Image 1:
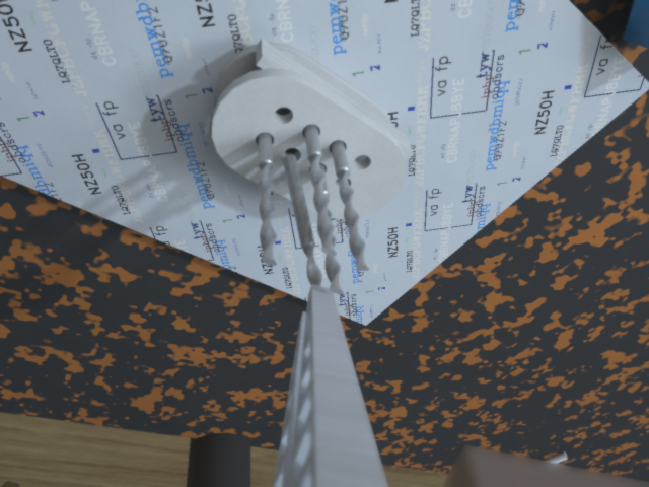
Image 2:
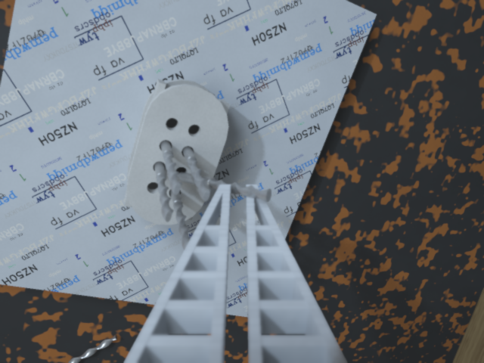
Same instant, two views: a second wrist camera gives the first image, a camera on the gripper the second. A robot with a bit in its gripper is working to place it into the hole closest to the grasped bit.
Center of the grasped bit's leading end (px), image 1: [289, 157]
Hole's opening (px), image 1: [292, 155]
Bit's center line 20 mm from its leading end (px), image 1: [301, 215]
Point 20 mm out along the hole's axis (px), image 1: [296, 196]
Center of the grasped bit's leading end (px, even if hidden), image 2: [181, 176]
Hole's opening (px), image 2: [181, 172]
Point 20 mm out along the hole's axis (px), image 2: [186, 189]
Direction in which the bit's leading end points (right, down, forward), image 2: [-0.52, -0.09, 0.85]
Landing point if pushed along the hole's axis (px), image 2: [180, 175]
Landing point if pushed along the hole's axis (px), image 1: [288, 154]

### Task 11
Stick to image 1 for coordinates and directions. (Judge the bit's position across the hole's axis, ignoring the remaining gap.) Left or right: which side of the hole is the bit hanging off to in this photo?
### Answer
left

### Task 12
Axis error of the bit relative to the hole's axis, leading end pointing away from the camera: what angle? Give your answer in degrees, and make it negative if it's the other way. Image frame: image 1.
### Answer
-21

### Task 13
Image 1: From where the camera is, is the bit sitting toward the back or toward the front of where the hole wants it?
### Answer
front

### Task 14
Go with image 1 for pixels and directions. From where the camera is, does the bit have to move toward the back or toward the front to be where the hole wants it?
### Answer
back

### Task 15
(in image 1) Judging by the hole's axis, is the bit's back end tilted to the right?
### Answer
Yes

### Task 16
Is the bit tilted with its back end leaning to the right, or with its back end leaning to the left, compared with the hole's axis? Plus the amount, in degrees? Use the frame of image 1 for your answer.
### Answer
Right, 6°

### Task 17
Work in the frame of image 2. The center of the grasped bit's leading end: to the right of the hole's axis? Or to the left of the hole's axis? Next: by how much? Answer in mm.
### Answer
Left, 1 mm
